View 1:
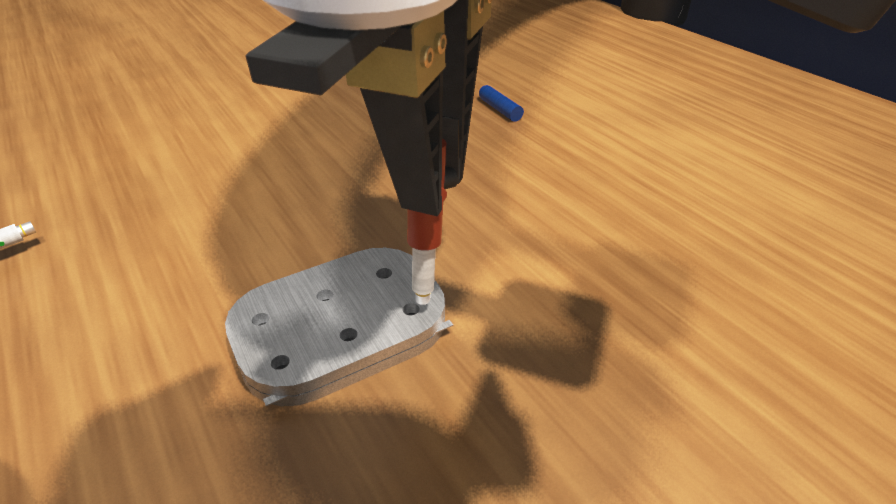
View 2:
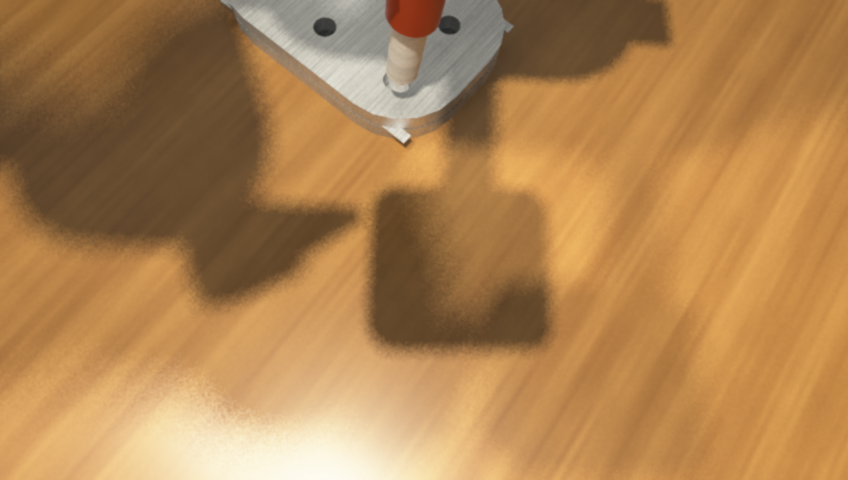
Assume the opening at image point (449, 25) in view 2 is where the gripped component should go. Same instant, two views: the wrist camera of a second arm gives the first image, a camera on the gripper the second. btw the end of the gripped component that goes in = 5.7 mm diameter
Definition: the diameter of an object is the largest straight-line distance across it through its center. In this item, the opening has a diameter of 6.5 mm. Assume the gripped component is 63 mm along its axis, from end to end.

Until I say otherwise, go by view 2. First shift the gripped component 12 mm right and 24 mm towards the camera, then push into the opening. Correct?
No. That move goes the wrong way. Swing the gripped component's back end 6° left, pivoting on its tip. Shift the gripped component 12 mm right and 24 mm away from the camera. Then push it straight in.
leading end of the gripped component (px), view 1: (422, 300)
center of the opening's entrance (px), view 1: (384, 273)
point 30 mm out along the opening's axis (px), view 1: (378, 213)
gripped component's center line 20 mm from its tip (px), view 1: (423, 256)
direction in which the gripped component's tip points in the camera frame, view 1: [-0.04, 0.81, 0.58]
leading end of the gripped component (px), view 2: (399, 83)
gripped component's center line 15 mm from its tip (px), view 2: (406, 47)
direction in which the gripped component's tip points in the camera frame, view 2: [-0.15, 0.26, 0.95]
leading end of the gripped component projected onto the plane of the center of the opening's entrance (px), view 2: (399, 94)
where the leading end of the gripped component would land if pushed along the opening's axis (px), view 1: (422, 309)
